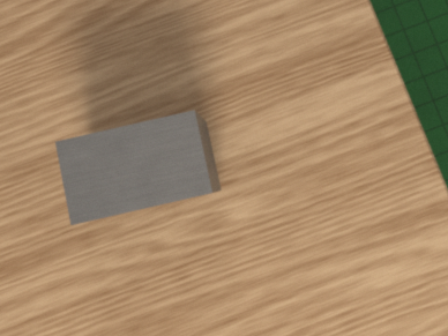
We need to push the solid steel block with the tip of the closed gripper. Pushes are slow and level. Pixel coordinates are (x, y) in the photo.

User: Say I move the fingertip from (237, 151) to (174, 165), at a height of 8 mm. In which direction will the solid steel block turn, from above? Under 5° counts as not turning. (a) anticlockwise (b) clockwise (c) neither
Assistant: c
